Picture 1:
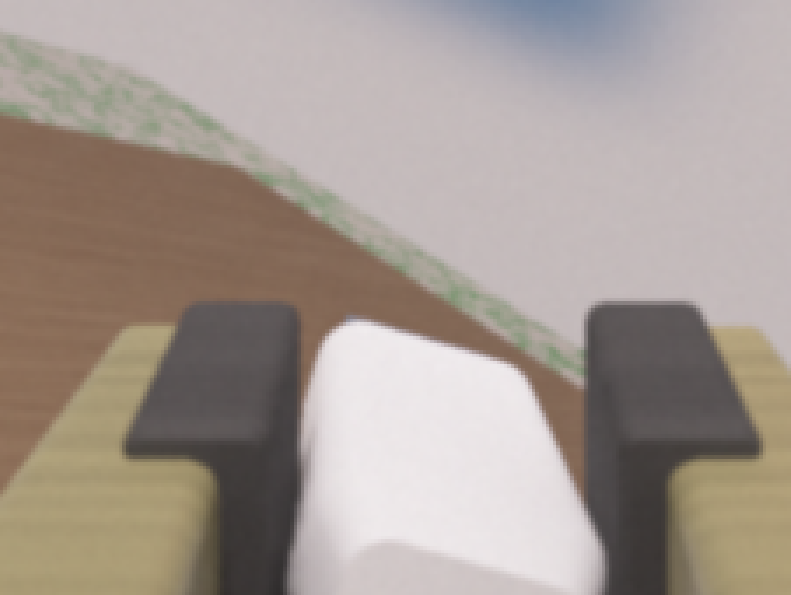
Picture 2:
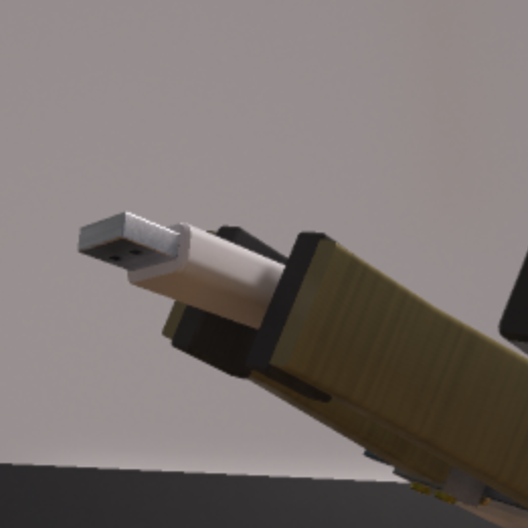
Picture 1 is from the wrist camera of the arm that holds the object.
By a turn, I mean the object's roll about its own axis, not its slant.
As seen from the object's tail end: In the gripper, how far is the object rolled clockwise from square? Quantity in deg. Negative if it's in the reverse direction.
16

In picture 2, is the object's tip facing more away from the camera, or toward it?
Toward

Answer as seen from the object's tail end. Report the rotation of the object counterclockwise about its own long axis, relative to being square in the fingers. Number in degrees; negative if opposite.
-16

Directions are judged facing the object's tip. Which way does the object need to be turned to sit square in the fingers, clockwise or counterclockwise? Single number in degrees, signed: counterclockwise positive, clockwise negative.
-16

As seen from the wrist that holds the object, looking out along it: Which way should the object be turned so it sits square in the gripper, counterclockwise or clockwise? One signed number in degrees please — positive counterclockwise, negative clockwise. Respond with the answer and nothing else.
16
